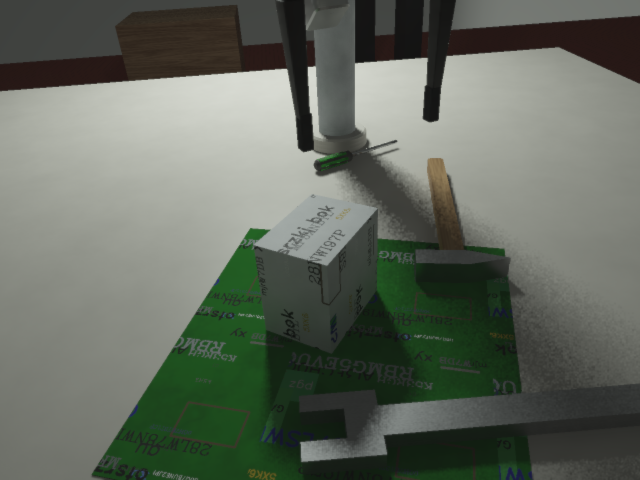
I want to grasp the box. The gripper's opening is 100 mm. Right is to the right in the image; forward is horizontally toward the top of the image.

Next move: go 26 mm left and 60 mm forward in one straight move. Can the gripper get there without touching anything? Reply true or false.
true
